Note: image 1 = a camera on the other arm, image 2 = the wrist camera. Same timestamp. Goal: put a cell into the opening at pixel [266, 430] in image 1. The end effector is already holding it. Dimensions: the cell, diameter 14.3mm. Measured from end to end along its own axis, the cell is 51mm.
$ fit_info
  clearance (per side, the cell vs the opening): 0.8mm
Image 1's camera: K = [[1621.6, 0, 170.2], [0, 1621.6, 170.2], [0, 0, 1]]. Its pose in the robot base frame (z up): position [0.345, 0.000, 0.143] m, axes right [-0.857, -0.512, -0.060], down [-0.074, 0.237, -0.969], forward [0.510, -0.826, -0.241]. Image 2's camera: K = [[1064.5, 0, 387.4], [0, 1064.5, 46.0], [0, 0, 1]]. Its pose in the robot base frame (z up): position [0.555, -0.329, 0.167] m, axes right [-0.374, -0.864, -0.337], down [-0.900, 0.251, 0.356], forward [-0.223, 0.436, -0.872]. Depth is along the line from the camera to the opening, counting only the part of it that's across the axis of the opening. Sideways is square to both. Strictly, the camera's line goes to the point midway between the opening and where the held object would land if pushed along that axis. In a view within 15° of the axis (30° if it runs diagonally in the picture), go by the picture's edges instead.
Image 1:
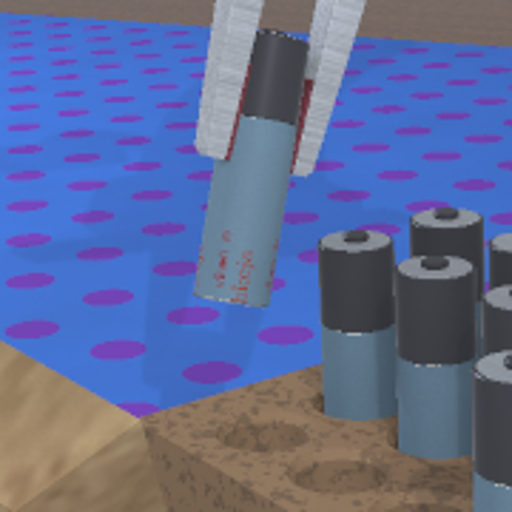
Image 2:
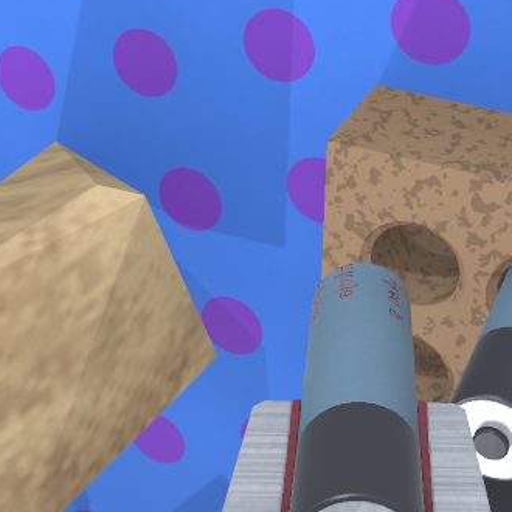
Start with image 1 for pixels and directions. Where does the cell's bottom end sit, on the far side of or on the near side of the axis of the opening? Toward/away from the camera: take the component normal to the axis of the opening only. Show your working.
Image 1: tip at [230, 302], opening at [266, 430]
Image 2: tip at [361, 305], opening at [411, 270]
Let g be the gap along the axis, d the offset away from image 1's camera, and s the offset to the right in image 1
s ≈ -5.3 mm
In image 1 it looks 23.8 mm out along the axis: 0.92 g + 0.39 d = 23.8
In image 2 it looks 8.1 mm out along the axis: 0.62 g - 0.77 d + 0.17 s = 8.1
Solving: g = 23.0 mm, d = 6.8 mm
Answer: Far side

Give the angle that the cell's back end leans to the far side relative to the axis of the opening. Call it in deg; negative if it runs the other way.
18

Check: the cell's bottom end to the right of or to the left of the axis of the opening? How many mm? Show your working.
Tip at [230, 302], opening at [266, 430]
Gap along the axis ≈ 23.0 mm
Pushed straight in, it lands at [237, 417]
Its miss has a component of 28.5 px left
Scale that way ≈ 5.35 px/mm
Offset = 28.5 / 5.35 = 5.3 mm
Answer: Left, 5.3 mm

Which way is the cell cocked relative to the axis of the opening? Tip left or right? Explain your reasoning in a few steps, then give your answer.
Tip at [230, 302]
50 mm back along its center line: [272, 38]
If it were straight, that would be at [216, 36]
The difference has a component of 56.6 px right
At about 5.48 px/mm, that's 56.6 / 5.48 = 10.3 mm
Its back end leans asin(10.3 / 50) = 12° that way, so its tip points left
Answer: Left

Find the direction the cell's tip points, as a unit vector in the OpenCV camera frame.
[-0.16, 0.99, -0.06]

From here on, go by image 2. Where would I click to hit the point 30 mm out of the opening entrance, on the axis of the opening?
[345, 383]

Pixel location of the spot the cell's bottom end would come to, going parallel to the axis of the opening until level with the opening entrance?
[411, 226]
